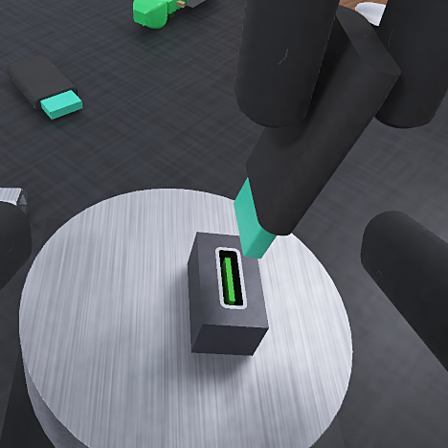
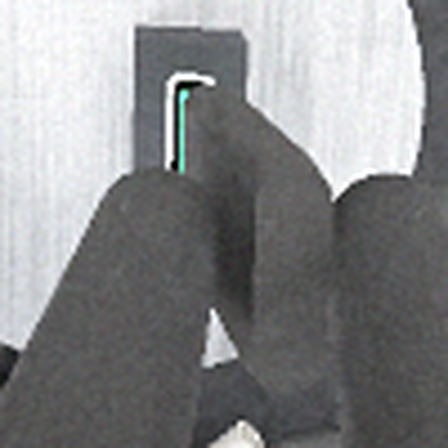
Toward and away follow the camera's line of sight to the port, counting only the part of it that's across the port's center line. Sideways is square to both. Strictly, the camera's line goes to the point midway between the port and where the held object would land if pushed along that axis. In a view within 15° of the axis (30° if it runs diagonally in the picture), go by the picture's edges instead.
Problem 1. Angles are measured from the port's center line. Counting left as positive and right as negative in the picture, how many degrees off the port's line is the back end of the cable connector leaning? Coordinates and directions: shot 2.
-8°
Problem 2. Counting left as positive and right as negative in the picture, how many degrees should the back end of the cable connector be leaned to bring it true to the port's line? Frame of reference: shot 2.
8°
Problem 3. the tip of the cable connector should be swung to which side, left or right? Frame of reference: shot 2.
right
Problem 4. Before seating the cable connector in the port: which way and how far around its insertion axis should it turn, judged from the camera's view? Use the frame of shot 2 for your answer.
clockwise 2°
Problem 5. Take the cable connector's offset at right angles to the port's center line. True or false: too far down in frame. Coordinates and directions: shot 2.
False
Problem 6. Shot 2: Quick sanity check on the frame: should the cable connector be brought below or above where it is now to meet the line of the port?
Below
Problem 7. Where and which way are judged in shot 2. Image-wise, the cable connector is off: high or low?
High
